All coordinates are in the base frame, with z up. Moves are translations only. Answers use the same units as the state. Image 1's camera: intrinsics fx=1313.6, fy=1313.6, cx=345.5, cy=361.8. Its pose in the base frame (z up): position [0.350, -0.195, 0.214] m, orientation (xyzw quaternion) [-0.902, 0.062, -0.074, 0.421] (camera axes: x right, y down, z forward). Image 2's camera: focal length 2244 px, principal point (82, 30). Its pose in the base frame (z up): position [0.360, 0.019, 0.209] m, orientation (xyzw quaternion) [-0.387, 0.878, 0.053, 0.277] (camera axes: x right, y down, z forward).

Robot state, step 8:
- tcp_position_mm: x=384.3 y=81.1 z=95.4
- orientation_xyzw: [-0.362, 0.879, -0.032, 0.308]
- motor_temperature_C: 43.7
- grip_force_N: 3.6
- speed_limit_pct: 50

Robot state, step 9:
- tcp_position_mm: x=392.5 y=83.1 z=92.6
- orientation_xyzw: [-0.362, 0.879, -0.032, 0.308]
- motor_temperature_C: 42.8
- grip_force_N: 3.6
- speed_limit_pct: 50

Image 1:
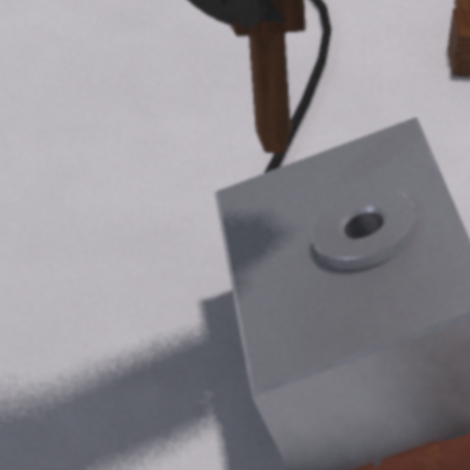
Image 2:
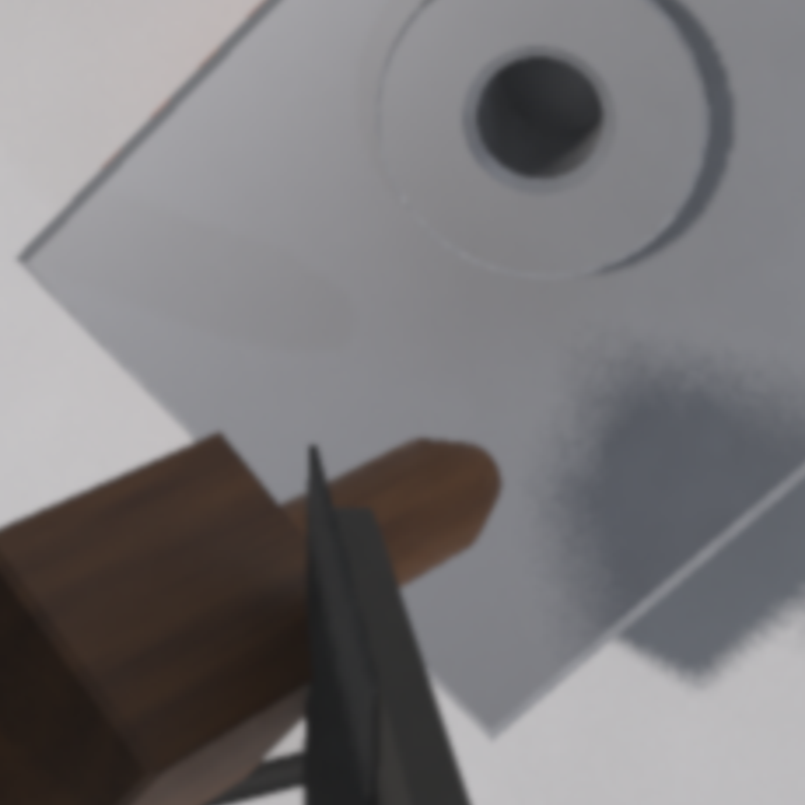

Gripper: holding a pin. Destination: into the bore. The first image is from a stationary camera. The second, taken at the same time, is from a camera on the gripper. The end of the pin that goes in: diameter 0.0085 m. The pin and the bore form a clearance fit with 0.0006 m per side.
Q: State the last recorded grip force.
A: 3.6 N
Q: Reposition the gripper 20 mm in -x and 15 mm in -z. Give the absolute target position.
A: x=372.5 y=83.1 z=77.6
